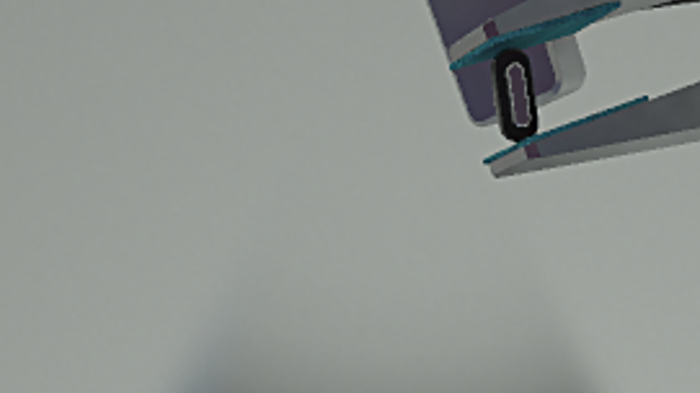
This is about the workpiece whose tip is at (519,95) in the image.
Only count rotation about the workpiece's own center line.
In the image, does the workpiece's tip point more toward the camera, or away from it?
toward

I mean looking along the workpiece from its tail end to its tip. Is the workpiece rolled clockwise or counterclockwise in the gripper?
counterclockwise

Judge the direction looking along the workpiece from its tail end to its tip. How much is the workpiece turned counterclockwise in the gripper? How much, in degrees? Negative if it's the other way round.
+12

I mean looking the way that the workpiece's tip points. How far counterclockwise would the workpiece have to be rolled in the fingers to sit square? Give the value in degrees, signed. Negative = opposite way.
-12
